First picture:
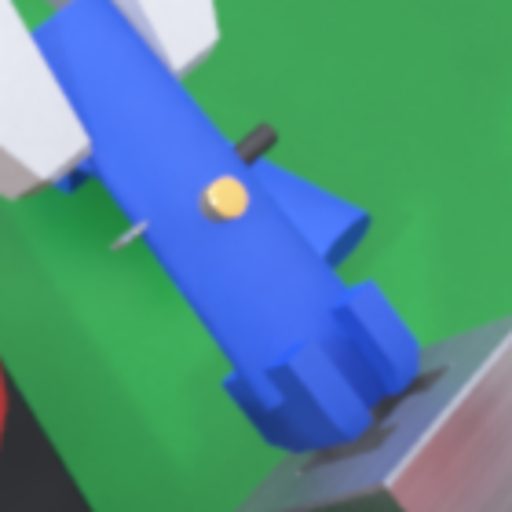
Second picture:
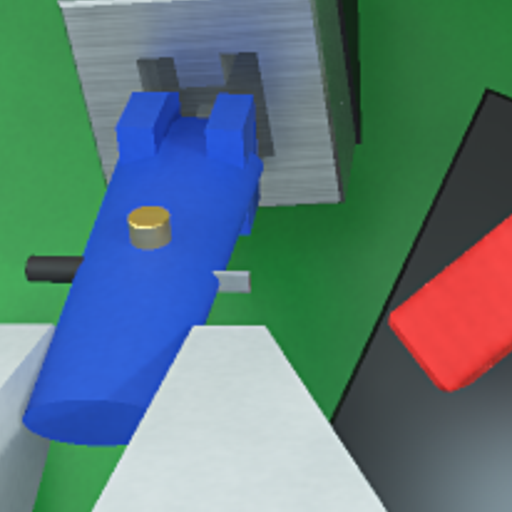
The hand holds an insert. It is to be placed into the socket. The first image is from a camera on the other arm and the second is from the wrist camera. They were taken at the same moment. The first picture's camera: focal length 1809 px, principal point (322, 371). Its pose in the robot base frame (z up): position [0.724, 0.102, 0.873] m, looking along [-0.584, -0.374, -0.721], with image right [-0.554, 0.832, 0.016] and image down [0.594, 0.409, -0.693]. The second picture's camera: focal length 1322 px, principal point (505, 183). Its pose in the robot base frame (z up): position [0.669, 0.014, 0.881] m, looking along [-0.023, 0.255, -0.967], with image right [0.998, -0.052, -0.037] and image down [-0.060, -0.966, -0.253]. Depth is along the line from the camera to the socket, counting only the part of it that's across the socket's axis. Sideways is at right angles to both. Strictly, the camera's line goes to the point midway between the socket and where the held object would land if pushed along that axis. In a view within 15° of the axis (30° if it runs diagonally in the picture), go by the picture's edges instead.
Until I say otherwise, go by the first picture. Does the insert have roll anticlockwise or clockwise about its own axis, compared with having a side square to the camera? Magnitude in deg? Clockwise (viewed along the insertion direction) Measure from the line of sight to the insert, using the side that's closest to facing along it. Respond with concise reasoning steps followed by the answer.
Across its tip, its midline runs from (324, 447) to (388, 380)
Square to the camera, that would run from (314, 446) to (399, 381)
So it's rolled about 31° anticlockwise
Answer: 31° anticlockwise
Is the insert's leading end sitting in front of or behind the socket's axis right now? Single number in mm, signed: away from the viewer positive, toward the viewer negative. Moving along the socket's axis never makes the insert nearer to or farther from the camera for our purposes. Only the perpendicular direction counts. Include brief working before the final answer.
The first picture: tip at (357, 413), socket at (373, 419)
The second picture: tip at (202, 134), socket at (207, 109)
Let g be the gap along the axis, d the offset away from the first picture's camera, and s the offset to the right in the first picture
s ≈ -0.8 mm
In the first picture it looks 1.2 mm out along the axis: 0.96 g + 0.26 d = 1.2
In the second picture it looks 2.4 mm out along the axis: 0.51 g + 0.85 d - 0.14 s = 2.4
Solving: g = 0.6 mm, d = 2.3 mm
Answer: 2.3
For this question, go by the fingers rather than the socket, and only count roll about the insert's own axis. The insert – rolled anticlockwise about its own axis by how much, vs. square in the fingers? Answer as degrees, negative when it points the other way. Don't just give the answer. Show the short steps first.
Across its tip, its midline runs from (324, 447) to (388, 380)
Square in the fingers, that would run from (325, 447) to (387, 381)
So it's rolled about 1° clockwise
Answer: -1
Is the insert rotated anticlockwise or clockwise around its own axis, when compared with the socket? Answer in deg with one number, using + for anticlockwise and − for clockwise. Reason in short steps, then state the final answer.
Across its tip, its midline runs from (324, 447) to (388, 380)
Matched to the socket, that would run from (327, 446) to (385, 381)
So it's rolled about 6° clockwise
Answer: -6
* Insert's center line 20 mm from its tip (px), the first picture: (207, 217)
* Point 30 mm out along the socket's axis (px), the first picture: (142, 116)
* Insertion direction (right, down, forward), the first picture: [0.59, 0.77, 0.23]
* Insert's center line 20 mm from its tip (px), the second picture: (156, 258)
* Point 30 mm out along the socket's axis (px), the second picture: (132, 305)
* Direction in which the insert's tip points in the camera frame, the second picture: [-0.01, -0.52, 0.85]
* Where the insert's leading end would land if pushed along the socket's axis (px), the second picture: (203, 131)
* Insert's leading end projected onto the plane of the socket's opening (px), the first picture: (361, 419)
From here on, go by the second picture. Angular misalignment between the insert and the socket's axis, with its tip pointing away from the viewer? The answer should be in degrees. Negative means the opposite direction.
0
